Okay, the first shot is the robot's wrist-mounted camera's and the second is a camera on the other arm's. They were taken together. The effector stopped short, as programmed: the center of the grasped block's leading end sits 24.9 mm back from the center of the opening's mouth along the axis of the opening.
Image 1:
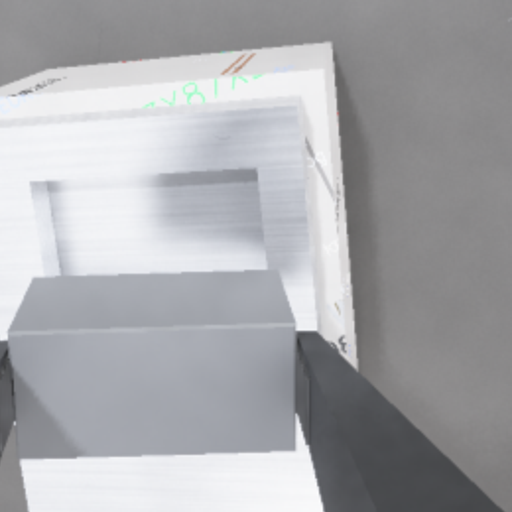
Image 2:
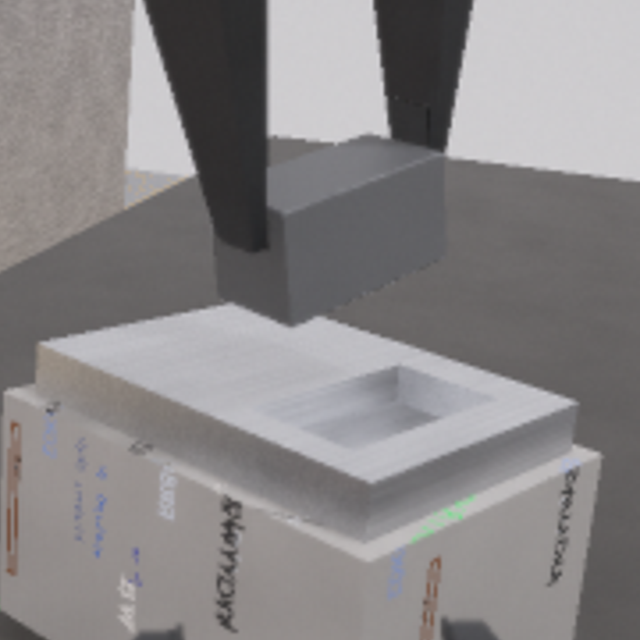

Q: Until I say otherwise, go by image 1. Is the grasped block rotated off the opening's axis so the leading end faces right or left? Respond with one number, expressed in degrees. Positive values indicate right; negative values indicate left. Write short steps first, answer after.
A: Leading end at [157, 328]
20 mm back along its center line: [154, 385]
If it were straight, that would be at [126, 386]
The difference has a component of 27.9 px right
At about 6.46 px/mm, that's 27.9 / 6.46 = 4.3 mm
Its rear end leans asin(4.3 / 20) = 12° that way, so its leading end points left
=> -12
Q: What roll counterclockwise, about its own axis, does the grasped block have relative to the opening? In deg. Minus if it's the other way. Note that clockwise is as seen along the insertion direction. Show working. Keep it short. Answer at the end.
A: Across its leading end, its midline runs from [39, 332] to [275, 324]
Matched to the opening, that would run from [41, 341] to [274, 315]
So it's rolled about 5° clockwise
=> -5
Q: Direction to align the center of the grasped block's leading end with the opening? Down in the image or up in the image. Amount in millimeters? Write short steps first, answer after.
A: Leading end at [157, 328], opening at [147, 237]
Gap along the axis ≈ 24.9 mm
Pushed straight in, it lands at [186, 274]
Its miss has a component of 34.0 px down in the image
Scale that way ≈ 4.62 px/mm
Offset = 34.0 / 4.62 = 7.4 mm
=> Up, 7.4 mm
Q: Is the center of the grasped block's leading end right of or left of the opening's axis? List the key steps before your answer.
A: Leading end at [157, 328], opening at [147, 237]
Gap along the axis ≈ 24.9 mm
Pushed straight in, it lands at [186, 274]
Its miss has a component of 39.2 px right
Scale that way ≈ 4.79 px/mm
Offset = 39.2 / 4.79 = 8.2 mm
=> Right
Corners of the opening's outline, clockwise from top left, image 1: [29, 181], [256, 167], [269, 294], [48, 300]
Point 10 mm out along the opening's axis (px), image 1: [134, 254]
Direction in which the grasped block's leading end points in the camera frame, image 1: [0.00, -0.20, 0.98]
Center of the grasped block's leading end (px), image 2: [335, 278]
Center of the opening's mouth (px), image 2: [378, 403]
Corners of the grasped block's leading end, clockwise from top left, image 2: [221, 299], [372, 235], [443, 259], [291, 328]
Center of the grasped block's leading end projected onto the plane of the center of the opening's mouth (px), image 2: [323, 398]
